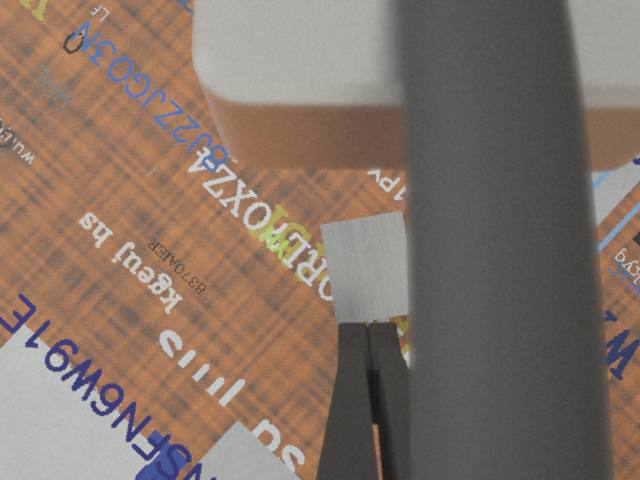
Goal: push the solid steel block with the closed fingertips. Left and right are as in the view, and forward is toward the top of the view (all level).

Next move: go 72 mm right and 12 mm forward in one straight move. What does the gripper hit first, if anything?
Nothing
